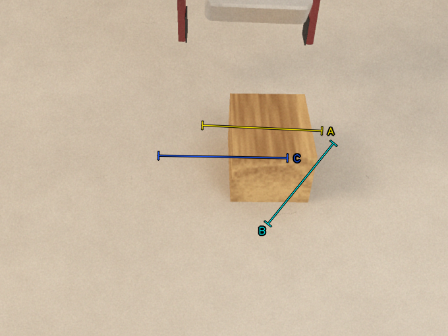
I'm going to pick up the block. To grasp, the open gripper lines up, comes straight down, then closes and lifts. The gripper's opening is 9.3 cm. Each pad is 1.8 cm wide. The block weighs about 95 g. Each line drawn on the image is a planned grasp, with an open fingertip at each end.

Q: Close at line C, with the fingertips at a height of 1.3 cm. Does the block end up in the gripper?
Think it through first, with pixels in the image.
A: Open fingertips: [158, 155] and [287, 158]
Way in: a finger hits the block at [293, 134].
Answer: No.
